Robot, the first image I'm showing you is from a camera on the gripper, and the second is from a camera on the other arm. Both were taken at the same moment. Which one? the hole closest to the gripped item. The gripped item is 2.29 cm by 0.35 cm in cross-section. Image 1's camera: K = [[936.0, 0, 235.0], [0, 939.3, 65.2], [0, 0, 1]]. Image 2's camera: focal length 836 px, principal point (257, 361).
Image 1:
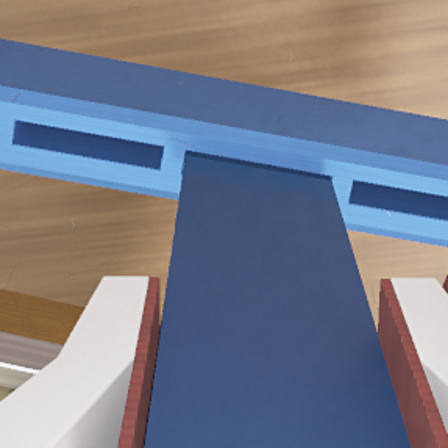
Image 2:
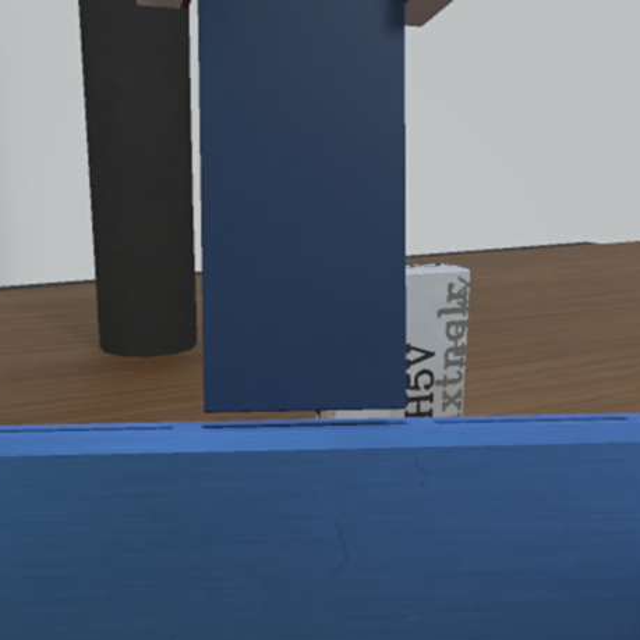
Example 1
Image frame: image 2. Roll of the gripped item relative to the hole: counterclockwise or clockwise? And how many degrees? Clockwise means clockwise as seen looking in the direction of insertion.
0°
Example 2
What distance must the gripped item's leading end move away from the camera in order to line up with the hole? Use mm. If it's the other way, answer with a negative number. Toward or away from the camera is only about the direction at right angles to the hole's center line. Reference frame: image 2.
-0.1
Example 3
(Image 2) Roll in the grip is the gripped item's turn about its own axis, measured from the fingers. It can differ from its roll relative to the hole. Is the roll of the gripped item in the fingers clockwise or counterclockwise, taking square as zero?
clockwise
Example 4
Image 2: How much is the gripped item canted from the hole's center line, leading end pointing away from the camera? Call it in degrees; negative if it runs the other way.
0
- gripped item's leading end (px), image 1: (256, 178)
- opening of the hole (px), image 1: (256, 175)
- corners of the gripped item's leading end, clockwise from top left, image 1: (185, 154), (331, 180), (327, 201), (182, 176)
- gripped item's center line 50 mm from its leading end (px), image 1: (270, 348)
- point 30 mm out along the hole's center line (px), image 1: (263, 257)
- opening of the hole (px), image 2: (304, 424)
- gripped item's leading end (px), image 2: (304, 409)
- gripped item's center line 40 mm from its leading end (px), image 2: (300, 54)
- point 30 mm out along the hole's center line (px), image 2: (301, 159)
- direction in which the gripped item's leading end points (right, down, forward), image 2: [0.01, 1.00, 0.04]
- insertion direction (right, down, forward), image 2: [0.01, 1.00, 0.04]
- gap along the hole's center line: 1.7 mm
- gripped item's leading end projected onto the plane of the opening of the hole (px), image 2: (304, 424)
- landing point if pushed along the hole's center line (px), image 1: (256, 174)
